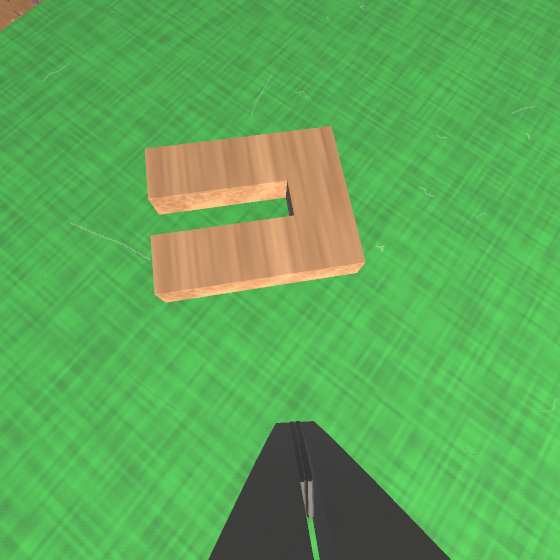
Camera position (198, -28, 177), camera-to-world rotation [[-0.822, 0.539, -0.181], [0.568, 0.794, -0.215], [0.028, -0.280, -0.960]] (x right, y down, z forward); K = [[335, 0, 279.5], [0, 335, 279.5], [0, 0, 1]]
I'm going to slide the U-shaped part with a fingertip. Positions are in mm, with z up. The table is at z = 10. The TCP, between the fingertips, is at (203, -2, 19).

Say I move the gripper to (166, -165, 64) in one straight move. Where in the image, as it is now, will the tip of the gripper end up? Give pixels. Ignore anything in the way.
(154, 59)

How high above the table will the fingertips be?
54 mm

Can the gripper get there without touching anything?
Yes.
